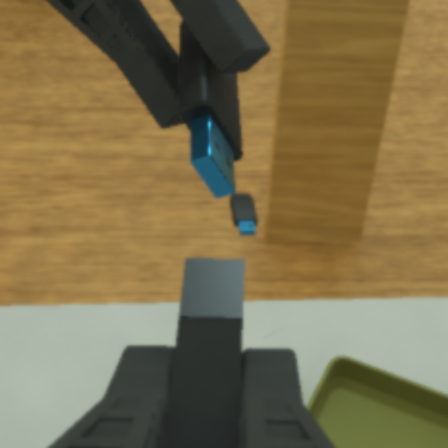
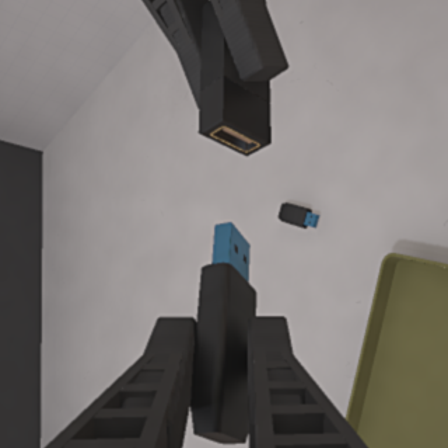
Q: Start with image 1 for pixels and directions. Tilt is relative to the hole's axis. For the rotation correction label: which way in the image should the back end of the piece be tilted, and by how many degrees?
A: Right, 5.1°
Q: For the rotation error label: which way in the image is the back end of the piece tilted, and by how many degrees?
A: Left, 5.1°
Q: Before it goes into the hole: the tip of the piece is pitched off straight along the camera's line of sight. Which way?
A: Away from the lens
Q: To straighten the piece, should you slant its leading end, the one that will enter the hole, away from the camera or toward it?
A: toward
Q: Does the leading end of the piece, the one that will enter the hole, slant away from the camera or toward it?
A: away
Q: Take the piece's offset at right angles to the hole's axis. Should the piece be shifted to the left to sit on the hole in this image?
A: No
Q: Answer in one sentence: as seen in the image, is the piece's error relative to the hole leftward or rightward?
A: Its error is leftward.
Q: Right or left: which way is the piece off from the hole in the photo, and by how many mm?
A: Left, 2.0 mm
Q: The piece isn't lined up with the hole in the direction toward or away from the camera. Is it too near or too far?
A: Too near
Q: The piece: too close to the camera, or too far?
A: Too close
